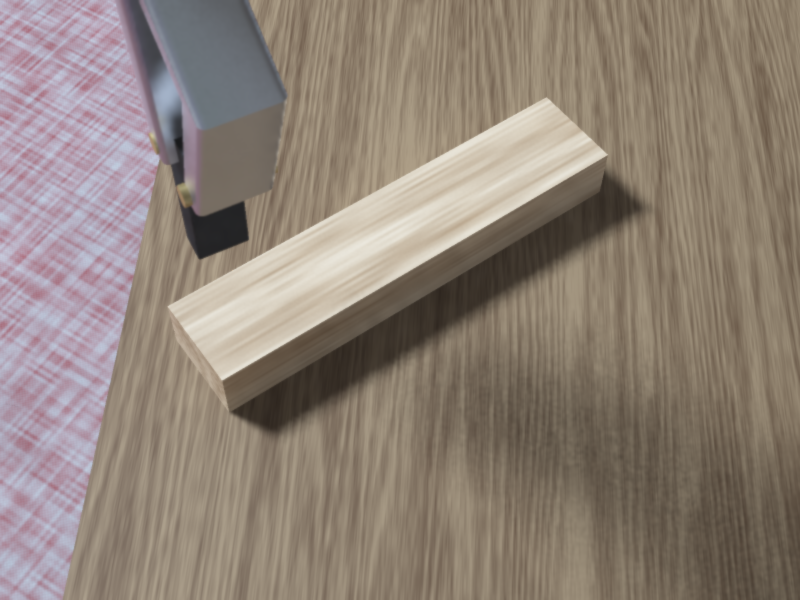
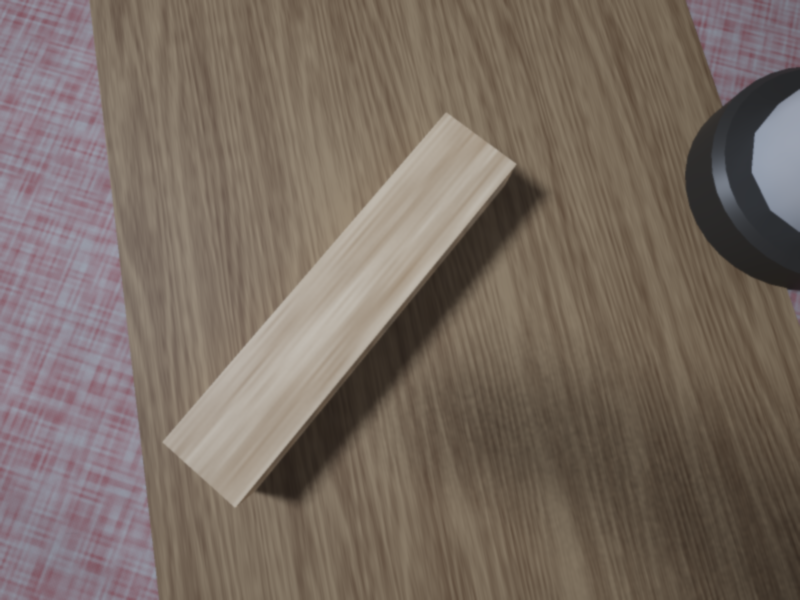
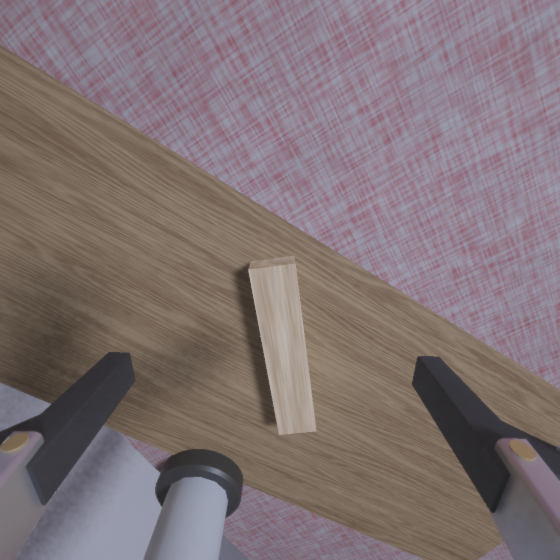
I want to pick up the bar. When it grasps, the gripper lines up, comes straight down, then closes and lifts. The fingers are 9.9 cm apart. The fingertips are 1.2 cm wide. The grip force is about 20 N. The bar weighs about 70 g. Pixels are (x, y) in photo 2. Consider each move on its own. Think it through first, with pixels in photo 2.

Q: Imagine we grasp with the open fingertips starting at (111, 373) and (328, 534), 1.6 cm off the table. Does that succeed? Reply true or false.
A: Way in: clear.
The fingers overlap it by 0.5 cm from their tips.
Width at the pads: 3.5 cm
Once gripped, the pads press on it about 5° from head-on.
Weight: about 70 g
Center of mass: (351, 300), 7.3 cm horizontally from the middle of where it's gripped
The pads can hold that.
Answer: true

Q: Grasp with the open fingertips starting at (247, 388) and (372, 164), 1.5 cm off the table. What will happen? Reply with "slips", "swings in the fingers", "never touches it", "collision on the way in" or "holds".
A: Way in: a finger hits the bar at (246, 414).
Answer: collision on the way in

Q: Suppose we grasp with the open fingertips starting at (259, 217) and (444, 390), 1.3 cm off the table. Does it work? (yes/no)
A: Way in: clear.
The fingers overlap it by 0.8 cm from their tips.
Width at the pads: 3.4 cm
Once gripped, the pads press on it head-on.
Weight: about 70 g
Center of mass: (351, 300), 0.1 cm horizontally from the middle of where it's gripped
The pads can hold that.
Answer: yes

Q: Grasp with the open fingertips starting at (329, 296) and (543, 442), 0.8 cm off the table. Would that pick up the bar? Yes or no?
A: Way in: a finger hits the bar at (299, 294).
Answer: No

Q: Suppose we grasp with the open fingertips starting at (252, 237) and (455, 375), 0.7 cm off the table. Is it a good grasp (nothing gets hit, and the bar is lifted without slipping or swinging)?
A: Way in: clear.
The fingers overlap it by 1.4 cm from their tips.
Width at the pads: 3.4 cm
Once gripped, the pads press on it about 5° from head-on.
Weight: about 70 g
Center of mass: (351, 300), 0.1 cm horizontally from the middle of where it's gripped
The pads can hold that.
Answer: Yes.
